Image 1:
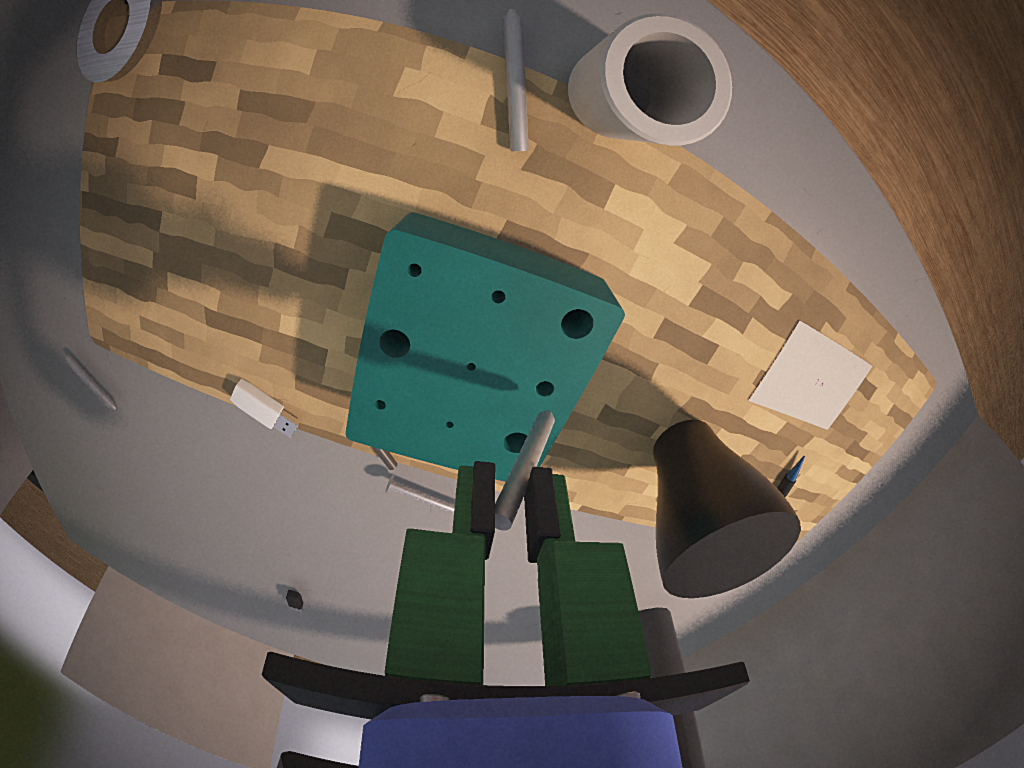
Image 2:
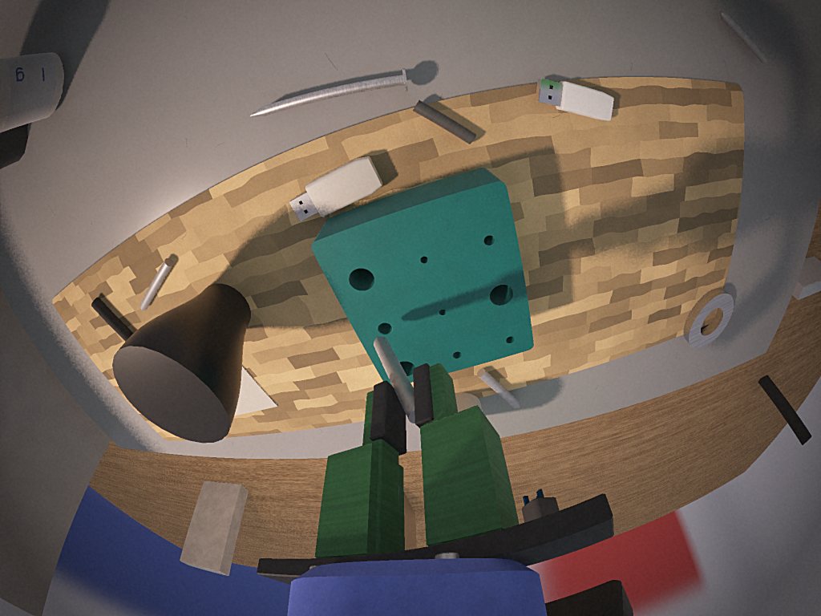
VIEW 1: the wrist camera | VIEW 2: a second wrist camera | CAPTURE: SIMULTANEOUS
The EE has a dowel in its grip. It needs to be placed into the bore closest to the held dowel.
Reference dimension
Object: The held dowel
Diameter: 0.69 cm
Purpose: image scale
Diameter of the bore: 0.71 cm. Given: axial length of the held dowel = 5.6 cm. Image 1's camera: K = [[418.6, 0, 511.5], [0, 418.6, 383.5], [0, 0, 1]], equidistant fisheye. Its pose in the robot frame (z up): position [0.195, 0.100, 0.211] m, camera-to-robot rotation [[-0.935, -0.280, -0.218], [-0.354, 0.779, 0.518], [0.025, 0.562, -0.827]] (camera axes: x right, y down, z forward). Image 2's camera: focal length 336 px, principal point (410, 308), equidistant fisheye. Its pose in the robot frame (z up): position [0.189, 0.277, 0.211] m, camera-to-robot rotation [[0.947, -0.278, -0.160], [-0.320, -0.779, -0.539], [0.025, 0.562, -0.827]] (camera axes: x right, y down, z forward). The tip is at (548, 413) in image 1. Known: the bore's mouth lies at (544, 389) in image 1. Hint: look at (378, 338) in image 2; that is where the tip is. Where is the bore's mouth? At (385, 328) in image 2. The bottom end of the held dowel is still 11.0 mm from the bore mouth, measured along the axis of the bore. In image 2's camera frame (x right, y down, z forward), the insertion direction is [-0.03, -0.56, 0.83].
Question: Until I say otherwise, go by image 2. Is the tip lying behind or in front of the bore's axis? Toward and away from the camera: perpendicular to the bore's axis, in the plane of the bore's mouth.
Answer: In front
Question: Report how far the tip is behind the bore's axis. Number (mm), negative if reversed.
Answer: -2.2
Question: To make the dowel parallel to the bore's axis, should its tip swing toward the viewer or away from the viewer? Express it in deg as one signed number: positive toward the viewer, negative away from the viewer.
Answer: 11
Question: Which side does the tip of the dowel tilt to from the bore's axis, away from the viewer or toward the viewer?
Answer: Away
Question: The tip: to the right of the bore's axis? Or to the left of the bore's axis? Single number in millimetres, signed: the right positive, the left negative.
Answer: -2.8
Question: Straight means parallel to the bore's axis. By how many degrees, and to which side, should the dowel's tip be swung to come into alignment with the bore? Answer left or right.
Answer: 16 degrees, right
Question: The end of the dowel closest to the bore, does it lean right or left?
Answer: It leans left.
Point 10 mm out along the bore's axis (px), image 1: (547, 404)
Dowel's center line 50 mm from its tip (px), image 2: (412, 405)
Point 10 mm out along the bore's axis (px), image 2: (384, 341)
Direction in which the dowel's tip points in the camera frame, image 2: [-0.32, -0.40, 0.86]
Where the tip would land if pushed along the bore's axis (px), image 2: (379, 325)
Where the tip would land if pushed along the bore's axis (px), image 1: (545, 396)
